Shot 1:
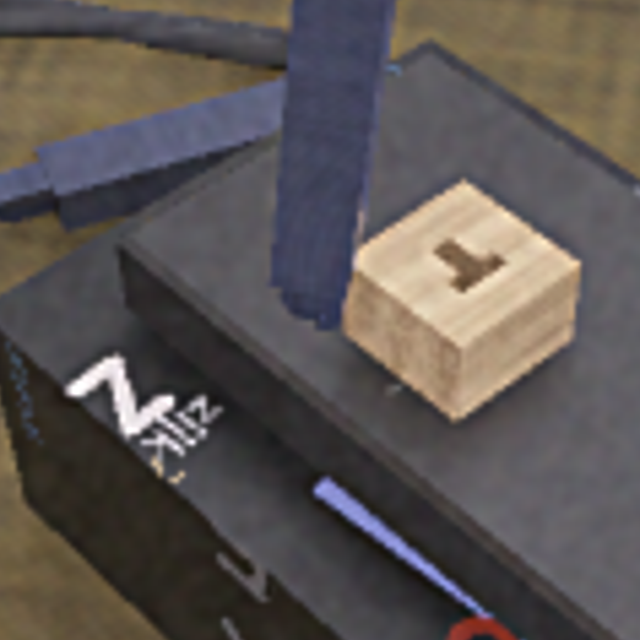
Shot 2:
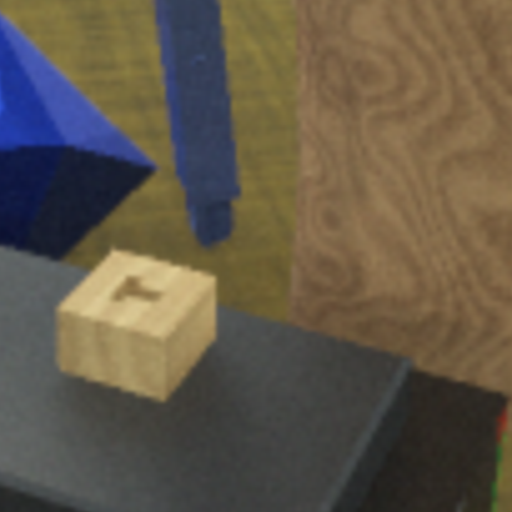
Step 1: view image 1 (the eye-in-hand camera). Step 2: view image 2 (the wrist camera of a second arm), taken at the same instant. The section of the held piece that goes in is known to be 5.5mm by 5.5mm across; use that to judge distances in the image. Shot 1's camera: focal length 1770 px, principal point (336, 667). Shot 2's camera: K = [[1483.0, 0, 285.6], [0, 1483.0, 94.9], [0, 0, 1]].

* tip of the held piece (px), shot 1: (311, 314)
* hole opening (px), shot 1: (462, 261)
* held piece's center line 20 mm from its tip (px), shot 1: (330, 146)
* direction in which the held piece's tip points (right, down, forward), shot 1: [-0.09, 0.48, 0.87]
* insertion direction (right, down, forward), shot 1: [0.01, 0.55, 0.83]
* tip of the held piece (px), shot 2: (214, 241)
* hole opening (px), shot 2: (138, 292)
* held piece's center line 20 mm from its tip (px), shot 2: (198, 107)
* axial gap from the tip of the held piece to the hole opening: 0.04 cm
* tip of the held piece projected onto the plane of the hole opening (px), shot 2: (214, 243)
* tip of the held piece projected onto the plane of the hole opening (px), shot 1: (311, 318)

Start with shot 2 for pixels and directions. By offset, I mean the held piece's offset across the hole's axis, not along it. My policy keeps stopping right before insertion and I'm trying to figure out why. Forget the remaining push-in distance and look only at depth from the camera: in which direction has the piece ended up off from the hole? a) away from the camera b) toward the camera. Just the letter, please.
a

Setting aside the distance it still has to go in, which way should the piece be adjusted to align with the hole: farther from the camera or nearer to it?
Nearer

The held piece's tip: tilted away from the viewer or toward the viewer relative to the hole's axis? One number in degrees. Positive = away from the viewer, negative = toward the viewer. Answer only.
-2

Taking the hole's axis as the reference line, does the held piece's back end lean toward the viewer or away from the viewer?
away

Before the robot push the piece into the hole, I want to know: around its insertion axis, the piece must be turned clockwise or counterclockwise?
Clockwise

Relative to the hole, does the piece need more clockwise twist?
Yes.

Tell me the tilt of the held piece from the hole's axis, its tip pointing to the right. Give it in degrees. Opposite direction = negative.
7
